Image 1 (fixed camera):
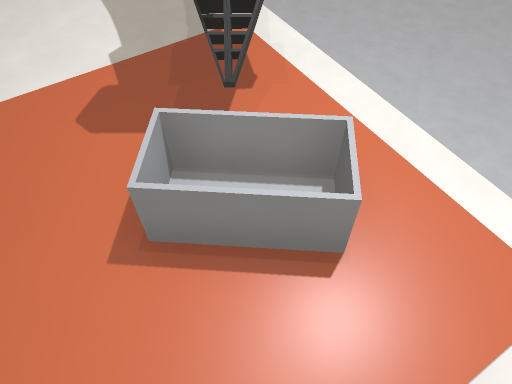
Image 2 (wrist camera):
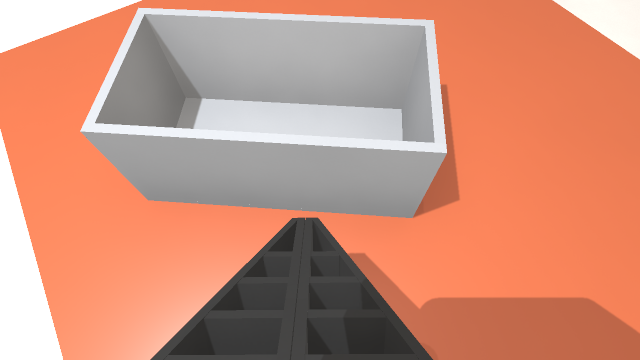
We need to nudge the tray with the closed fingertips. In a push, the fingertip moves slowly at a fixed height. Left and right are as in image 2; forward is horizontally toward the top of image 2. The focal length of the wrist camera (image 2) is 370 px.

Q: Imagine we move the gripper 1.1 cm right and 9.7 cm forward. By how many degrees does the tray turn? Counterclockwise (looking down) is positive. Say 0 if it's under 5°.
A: 46
